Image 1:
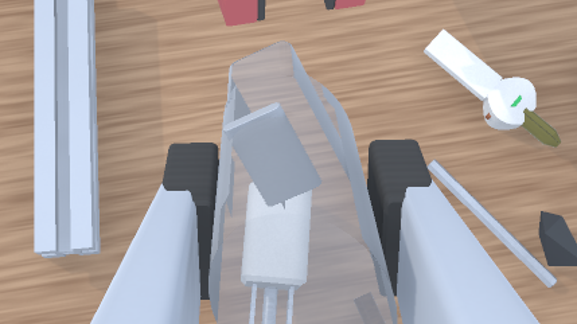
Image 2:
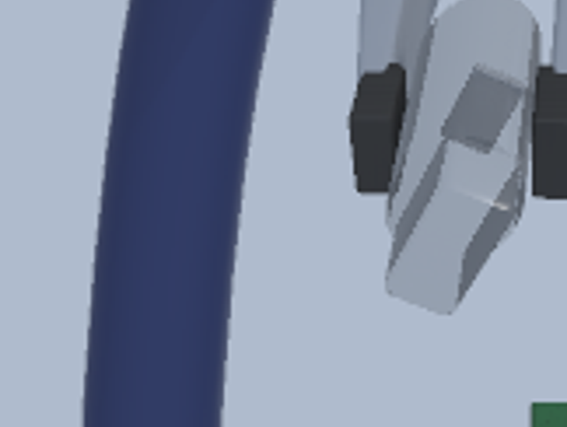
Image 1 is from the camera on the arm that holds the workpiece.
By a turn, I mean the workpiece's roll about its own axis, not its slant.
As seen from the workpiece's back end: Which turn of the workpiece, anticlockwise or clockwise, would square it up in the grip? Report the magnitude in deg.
clockwise, 26°
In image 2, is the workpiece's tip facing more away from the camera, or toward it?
toward
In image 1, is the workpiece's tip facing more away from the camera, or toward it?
away
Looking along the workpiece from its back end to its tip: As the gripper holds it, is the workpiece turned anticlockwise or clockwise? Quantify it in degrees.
anticlockwise, 26°
